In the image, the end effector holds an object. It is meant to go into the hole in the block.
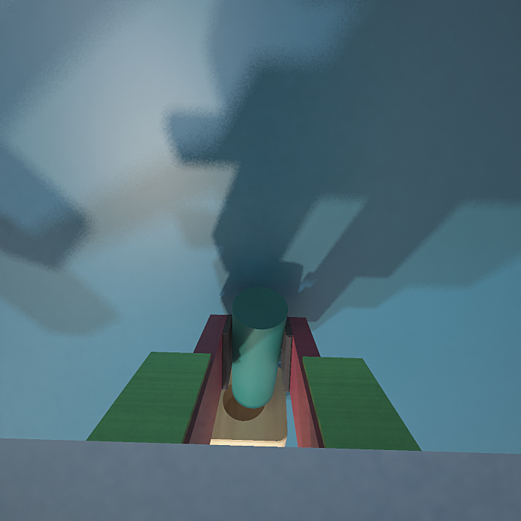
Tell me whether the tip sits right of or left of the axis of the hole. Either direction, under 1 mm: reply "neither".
Right
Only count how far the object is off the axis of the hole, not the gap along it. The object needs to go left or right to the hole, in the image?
Left
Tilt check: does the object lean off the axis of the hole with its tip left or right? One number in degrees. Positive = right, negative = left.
-2
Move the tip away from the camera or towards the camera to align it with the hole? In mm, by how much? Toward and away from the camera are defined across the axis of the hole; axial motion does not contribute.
Towards, 4.2 mm
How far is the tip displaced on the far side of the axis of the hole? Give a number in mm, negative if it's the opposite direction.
+4.2
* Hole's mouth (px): (244, 398)
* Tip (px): (252, 387)
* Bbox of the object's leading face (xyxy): [231, 368, 273, 408]
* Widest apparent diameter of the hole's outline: 43 px
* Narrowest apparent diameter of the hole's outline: 42 px
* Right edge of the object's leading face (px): (273, 387)
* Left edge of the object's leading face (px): (231, 386)
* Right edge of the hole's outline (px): (265, 398)
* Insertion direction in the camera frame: [-0.03, 0.77, 0.64]
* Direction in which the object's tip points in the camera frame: [-0.06, 0.76, 0.64]
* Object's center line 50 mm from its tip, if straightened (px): (255, 314)
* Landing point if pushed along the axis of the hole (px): (252, 389)
